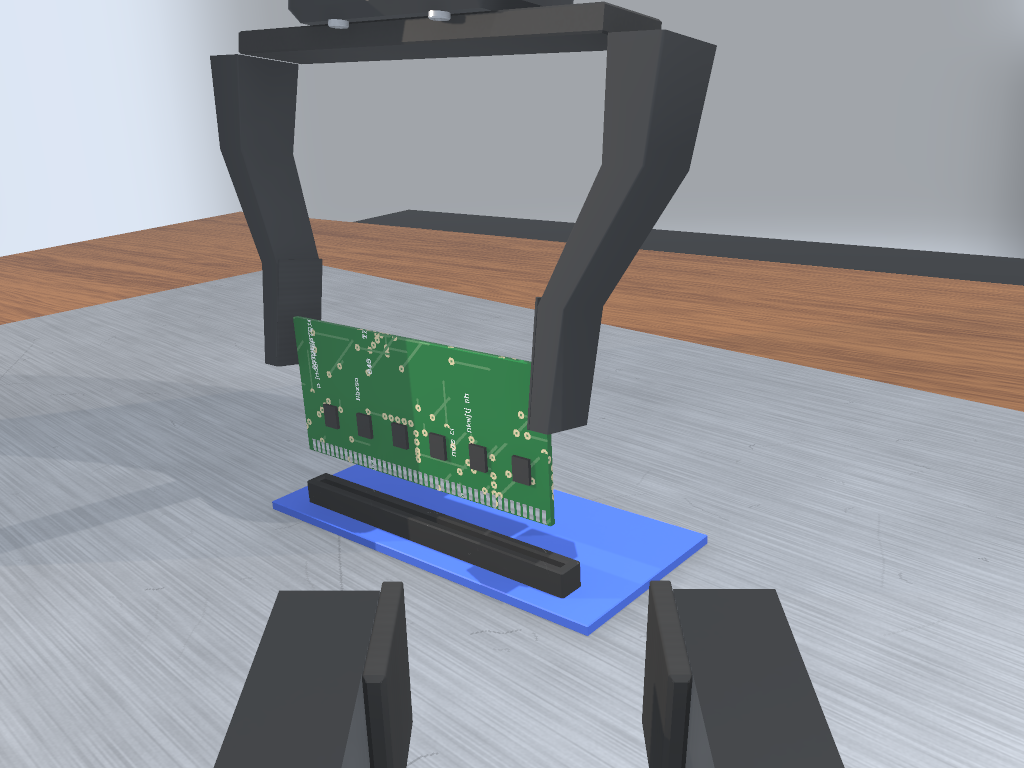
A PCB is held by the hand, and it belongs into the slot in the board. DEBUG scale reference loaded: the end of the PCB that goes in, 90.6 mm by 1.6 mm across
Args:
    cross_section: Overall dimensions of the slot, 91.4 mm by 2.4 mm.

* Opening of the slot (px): [429, 516]
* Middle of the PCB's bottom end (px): [419, 483]
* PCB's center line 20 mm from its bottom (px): [413, 414]
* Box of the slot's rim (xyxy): [321, 478, 561, 564]
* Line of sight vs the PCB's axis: 66°
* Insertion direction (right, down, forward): [0.05, 0.94, 0.32]
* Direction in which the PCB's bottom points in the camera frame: [0.05, 0.94, 0.32]
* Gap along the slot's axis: 9.3 mm
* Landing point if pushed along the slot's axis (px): [422, 514]
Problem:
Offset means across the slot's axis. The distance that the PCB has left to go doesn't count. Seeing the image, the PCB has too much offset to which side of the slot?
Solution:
The left
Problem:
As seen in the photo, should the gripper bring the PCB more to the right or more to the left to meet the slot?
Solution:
It should bring it more to the right.
